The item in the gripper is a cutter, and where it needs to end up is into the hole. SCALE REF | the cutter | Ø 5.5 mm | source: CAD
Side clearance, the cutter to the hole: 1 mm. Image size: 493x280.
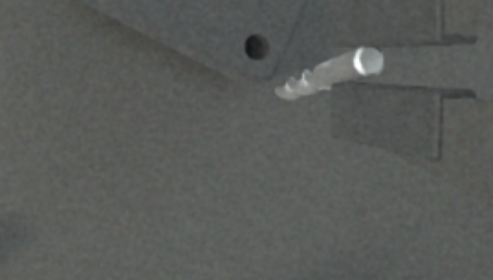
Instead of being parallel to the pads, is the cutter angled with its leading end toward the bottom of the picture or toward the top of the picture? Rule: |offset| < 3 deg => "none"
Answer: Down

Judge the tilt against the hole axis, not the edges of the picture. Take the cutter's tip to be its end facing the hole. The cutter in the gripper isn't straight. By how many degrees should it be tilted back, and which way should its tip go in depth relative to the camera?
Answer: 6°, tip toward the camera

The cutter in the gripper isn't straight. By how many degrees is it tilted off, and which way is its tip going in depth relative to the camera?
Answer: 6°, tip away from the camera

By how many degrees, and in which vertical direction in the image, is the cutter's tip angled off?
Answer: 6° down

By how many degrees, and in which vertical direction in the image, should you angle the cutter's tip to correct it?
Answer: 6° up

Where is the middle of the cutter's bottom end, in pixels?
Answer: (284, 90)

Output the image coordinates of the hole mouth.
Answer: (257, 47)

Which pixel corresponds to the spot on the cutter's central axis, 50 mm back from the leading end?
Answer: (351, 67)

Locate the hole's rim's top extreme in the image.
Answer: (256, 33)

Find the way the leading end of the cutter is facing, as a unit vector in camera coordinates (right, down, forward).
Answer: [-0.13, 0.11, 0.99]

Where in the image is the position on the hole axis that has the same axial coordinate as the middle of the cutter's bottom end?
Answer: (283, 43)

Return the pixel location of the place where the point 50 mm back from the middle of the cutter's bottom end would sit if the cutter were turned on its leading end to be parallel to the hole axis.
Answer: (380, 94)

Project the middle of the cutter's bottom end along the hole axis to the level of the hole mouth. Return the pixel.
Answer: (258, 89)
